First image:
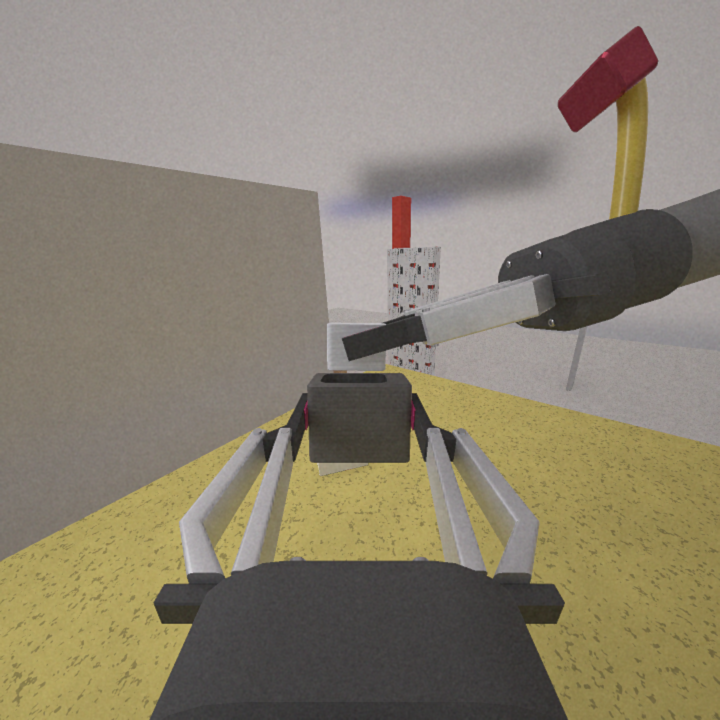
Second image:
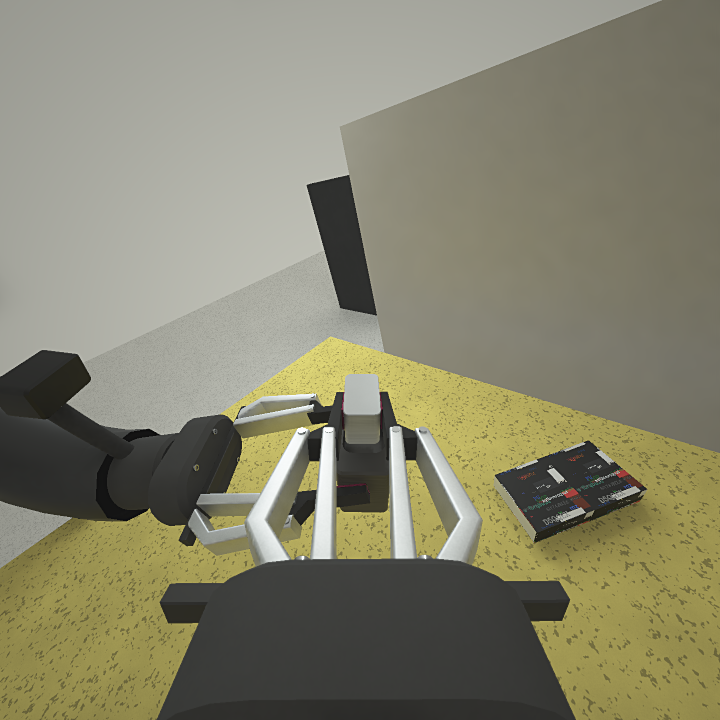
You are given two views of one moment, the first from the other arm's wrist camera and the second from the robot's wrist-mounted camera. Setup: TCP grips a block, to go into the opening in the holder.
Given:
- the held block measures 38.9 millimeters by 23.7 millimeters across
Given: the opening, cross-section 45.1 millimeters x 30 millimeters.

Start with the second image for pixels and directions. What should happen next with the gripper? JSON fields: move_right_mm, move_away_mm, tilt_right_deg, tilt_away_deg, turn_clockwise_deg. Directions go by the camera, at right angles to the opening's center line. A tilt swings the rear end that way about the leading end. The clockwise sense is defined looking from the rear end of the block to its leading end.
{"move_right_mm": 1.1, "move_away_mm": 1.6, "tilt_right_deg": 0, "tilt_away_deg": 1, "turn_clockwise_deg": 1}
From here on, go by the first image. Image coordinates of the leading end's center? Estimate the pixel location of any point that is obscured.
(356, 367)
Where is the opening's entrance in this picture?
(354, 377)
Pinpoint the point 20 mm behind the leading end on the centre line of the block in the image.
(356, 338)
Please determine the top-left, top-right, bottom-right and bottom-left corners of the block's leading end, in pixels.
(330, 364), (382, 364), (385, 370), (327, 370)
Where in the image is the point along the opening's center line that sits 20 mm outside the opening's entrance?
(353, 349)
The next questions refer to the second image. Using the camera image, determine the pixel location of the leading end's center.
(362, 421)
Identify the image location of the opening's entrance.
(363, 426)
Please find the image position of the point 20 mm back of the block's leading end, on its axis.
(362, 403)
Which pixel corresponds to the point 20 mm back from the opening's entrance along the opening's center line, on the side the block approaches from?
(363, 408)
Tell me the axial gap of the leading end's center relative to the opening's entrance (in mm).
8
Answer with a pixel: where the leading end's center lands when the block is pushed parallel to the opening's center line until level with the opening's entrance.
(362, 428)
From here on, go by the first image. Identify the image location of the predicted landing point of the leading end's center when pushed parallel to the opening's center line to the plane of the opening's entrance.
(356, 378)
